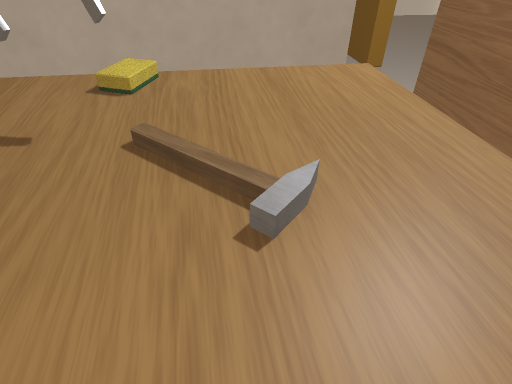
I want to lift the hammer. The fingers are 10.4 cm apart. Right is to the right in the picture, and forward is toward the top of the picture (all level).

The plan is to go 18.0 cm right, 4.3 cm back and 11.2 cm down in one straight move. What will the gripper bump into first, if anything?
Nothing
